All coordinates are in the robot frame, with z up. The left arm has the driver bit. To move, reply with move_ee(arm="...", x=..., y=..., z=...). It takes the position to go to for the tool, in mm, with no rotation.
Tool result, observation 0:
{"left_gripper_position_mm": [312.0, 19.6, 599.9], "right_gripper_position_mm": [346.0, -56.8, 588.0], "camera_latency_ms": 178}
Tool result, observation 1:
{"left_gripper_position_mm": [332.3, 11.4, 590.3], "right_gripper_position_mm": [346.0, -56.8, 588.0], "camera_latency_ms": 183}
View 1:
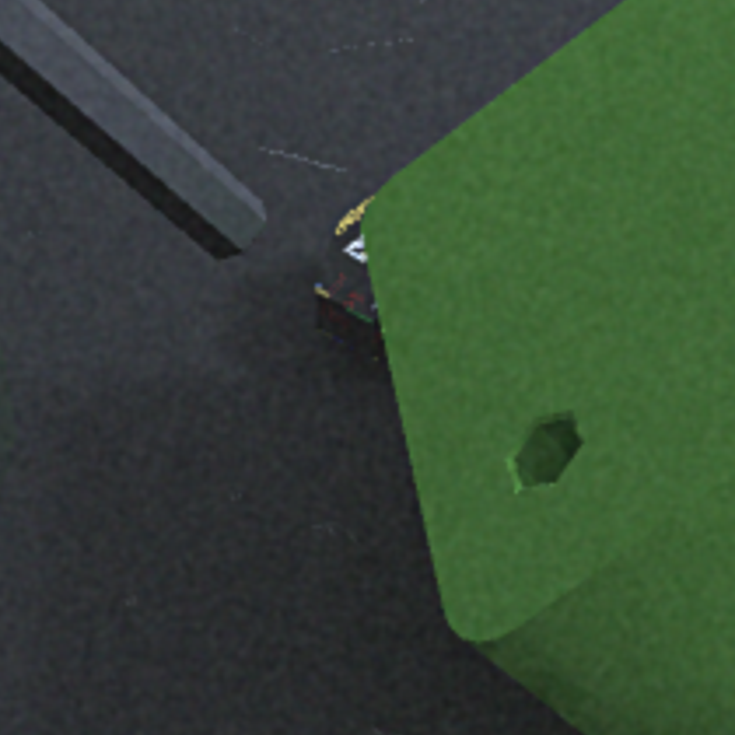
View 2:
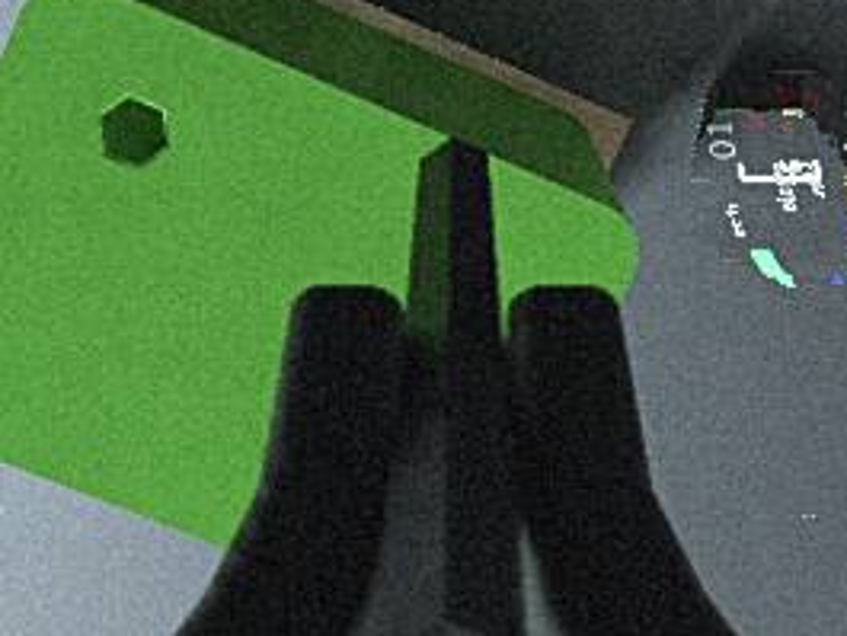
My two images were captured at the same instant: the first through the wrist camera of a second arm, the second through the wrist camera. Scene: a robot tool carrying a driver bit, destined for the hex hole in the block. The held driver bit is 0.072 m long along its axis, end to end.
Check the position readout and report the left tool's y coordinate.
11.4 mm
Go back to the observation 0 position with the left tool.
move_ee(arm="left", x=312.0, y=19.6, z=599.9)
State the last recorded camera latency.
183 ms
